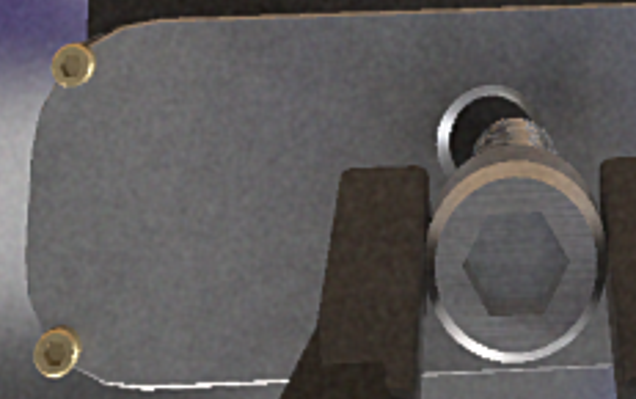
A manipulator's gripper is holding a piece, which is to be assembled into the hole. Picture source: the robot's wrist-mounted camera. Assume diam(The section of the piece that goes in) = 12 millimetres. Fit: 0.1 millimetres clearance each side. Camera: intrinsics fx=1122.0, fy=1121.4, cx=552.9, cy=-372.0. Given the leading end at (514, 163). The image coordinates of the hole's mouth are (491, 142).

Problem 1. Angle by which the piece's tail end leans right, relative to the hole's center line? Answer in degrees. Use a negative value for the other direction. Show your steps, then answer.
Leading end at (514, 163)
30 mm back along its center line: (515, 235)
If it were straight, that would be at (515, 235)
The difference has a component of 0.0 px left
At about 9.3 px/mm, that's 0.0 / 9.3 = 0.0 mm
Its tail end leans asin(0.0 / 30) = 0° that way
Final answer: 0

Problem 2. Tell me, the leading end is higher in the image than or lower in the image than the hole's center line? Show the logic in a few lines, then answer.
Leading end at (514, 163), hole at (491, 142)
Gap along the axis ≈ 6.7 mm
Pushed straight in, it lands at (513, 150)
Its miss has a component of 8.2 px down in the image
Scale that way ≈ 7.69 px/mm
Offset = 8.2 / 7.69 = 1.1 mm
Final answer: Lower

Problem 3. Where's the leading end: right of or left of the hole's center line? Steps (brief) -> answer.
Leading end at (514, 163), hole at (491, 142)
Gap along the axis ≈ 6.7 mm
Pushed straight in, it lands at (513, 150)
Its miss has a component of 22.2 px right
Scale that way ≈ 7.17 px/mm
Offset = 22.2 / 7.17 = 3.1 mm
Final answer: Right

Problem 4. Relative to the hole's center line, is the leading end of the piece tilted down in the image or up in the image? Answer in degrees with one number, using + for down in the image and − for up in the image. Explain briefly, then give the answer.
Leading end at (514, 163)
30 mm back along its center line: (515, 235)
If it were straight, that would be at (515, 235)
The difference has a component of 0.0 px down in the image
At about 10.13 px/mm, that's 0.0 / 10.13 = 0.0 mm
Its tail end leans asin(0.0 / 30) = 0° that way
Final answer: 0
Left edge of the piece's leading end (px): (471, 163)
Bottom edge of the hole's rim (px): (491, 190)
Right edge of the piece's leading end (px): (557, 162)
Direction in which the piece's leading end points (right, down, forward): [-0.04, 0.21, 0.98]
